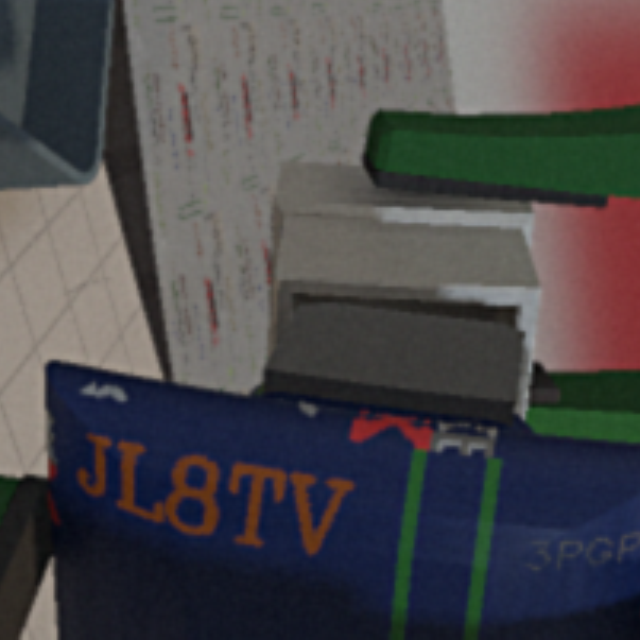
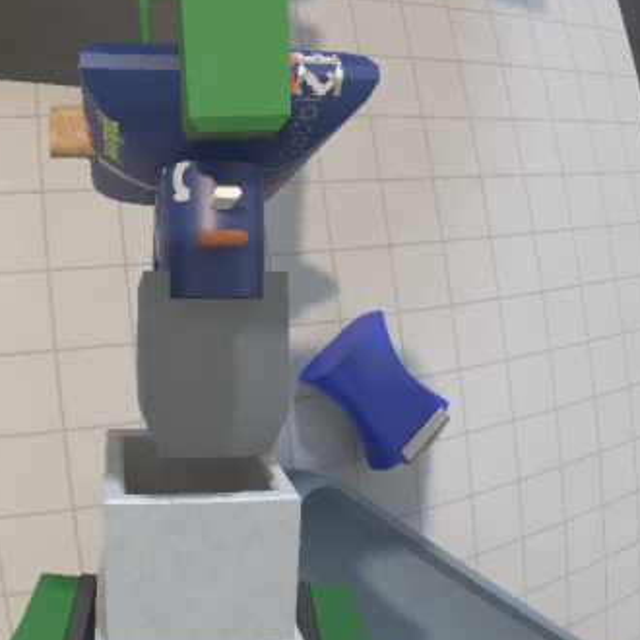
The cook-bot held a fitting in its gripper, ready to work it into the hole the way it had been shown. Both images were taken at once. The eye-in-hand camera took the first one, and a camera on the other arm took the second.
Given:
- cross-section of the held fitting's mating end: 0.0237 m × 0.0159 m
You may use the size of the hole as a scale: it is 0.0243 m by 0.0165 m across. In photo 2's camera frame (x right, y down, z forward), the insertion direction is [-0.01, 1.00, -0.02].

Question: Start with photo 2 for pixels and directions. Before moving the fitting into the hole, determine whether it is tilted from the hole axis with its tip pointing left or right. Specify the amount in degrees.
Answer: 1° right
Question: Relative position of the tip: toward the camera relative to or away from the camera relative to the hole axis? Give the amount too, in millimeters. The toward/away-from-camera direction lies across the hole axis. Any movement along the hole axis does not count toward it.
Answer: 0.8 mm toward
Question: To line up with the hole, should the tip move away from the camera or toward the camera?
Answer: Away
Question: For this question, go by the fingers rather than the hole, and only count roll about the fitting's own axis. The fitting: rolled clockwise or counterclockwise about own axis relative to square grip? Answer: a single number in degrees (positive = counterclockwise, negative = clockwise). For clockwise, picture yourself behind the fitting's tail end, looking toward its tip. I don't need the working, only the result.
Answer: 0
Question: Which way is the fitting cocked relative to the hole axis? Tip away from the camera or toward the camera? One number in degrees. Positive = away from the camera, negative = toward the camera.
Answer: -10
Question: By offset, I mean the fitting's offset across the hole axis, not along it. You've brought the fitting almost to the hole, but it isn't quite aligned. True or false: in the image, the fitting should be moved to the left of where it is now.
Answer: True
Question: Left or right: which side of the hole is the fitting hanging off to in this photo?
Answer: right
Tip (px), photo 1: (412, 363)
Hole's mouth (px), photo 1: (401, 369)
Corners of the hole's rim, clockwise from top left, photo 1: (295, 296), (518, 307), (503, 435), (289, 425)
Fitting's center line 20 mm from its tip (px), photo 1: (383, 454)
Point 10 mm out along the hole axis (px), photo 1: (404, 413)
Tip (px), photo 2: (205, 447)
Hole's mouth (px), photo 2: (190, 458)
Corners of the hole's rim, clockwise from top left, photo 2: (122, 432), (240, 431), (275, 489), (125, 493)
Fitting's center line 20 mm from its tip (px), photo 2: (204, 285)
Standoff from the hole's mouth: 1.8 mm
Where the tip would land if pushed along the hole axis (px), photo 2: (205, 460)
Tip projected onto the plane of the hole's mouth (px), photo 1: (412, 356)
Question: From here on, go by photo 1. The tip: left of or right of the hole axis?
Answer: Right
